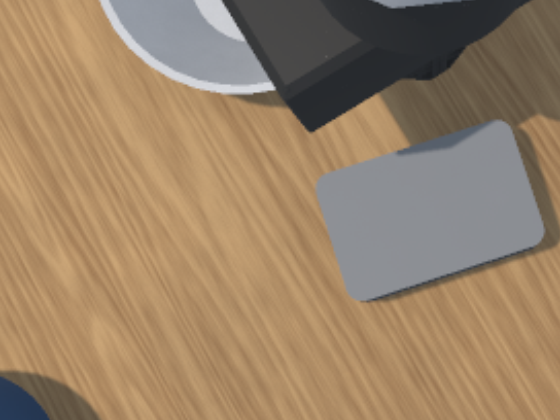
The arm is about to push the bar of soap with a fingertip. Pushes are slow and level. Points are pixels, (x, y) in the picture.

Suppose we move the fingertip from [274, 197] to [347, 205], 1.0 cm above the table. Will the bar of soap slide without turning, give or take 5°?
Yes.

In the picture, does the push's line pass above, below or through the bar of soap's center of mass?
Through it

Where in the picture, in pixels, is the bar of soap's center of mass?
[430, 212]
